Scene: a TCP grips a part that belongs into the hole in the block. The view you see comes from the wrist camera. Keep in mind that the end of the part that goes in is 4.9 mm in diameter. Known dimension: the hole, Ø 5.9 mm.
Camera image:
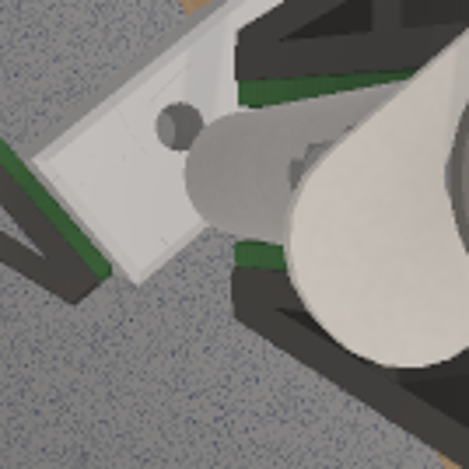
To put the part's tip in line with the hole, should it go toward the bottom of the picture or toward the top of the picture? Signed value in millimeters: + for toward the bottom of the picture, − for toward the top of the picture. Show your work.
Tip at x=200, y=173, hole at x=180, y=126
Gap along the axis ≈ 6.3 mm
Pushed straight in, it lands at x=190, y=173
Its miss has a component of 46.5 px toward the bottom of the picture
Scale that way ≈ 8.31 px/mm
Offset = 46.5 / 8.31 = 5.6 mm
Final answer: -5.6

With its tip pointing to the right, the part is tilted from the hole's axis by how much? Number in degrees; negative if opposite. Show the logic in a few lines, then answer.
Tip at x=200, y=173
50 mm back along its center line: x=317, y=174
If it were straight, that would be at x=317, y=174
The difference has a component of 0.0 px to the left
At about 11.94 px/mm, that's 0.0 / 11.94 = 0.0 mm
Its back end leans asin(0.0 / 50) = 0° that way
Final answer: 0

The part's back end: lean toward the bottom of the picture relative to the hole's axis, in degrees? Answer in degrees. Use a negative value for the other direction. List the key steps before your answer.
Tip at x=200, y=173
50 mm back along its center line: x=317, y=174
If it were straight, that would be at x=317, y=174
The difference has a component of 0.0 px toward the bottom of the picture
At about 12.41 px/mm, that's 0.0 / 12.41 = 0.0 mm
Its back end leans asin(0.0 / 50) = 0° that way
Final answer: 0

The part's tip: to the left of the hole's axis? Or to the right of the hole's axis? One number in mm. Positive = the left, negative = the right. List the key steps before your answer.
Tip at x=200, y=173, hole at x=180, y=126
Gap along the axis ≈ 6.3 mm
Pushed straight in, it lands at x=190, y=173
Its miss has a component of 10.8 px to the right
Scale that way ≈ 8.22 px/mm
Offset = 10.8 / 8.22 = 1.3 mm
Final answer: -1.3

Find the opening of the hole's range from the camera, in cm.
16.4 cm

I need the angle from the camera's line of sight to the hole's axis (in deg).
10°
